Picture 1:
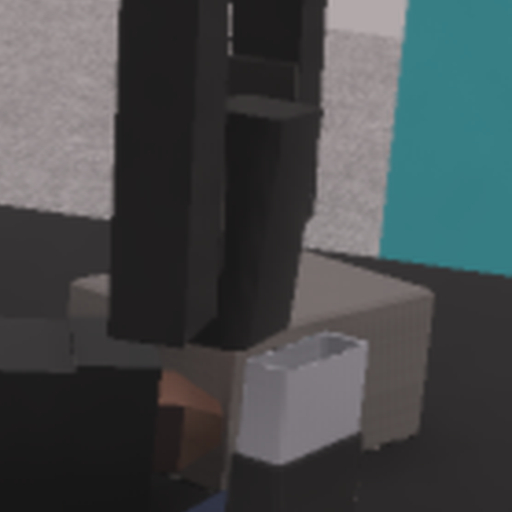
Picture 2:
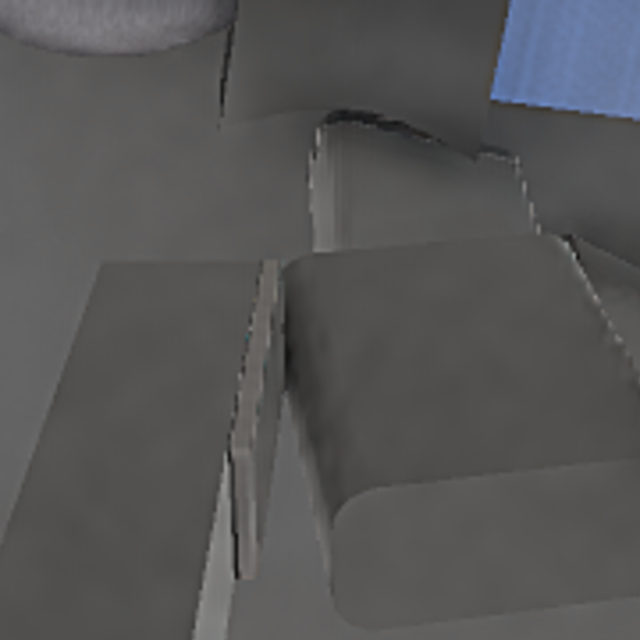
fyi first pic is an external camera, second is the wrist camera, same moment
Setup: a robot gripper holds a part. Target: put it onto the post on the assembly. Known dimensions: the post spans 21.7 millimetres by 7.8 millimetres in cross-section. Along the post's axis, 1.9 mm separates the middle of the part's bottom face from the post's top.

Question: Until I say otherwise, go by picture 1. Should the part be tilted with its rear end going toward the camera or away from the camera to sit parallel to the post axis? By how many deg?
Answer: toward, 5°

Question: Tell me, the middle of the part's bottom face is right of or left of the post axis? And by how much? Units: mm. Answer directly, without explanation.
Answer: left, 12 mm

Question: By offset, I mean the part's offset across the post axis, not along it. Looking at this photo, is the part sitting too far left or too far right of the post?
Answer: It's sitting too far left.

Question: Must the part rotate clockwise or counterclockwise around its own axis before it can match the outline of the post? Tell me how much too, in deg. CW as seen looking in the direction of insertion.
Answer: clockwise, 17°

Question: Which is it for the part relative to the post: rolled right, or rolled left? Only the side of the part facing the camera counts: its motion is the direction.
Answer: right

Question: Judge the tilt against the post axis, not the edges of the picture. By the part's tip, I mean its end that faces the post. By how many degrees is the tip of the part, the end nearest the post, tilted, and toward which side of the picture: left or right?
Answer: 3° to the left

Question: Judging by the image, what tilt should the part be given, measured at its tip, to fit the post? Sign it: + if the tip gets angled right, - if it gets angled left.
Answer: 3°
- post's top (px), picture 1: (308, 351)
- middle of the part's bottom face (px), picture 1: (227, 331)
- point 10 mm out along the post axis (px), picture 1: (316, 285)
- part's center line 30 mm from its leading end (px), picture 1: (259, 128)
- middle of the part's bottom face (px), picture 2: (425, 304)
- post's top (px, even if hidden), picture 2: (461, 400)
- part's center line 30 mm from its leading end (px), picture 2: (505, 516)
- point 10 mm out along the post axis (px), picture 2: (474, 464)
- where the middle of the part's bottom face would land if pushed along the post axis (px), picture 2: (423, 293)
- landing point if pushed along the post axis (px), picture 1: (226, 344)
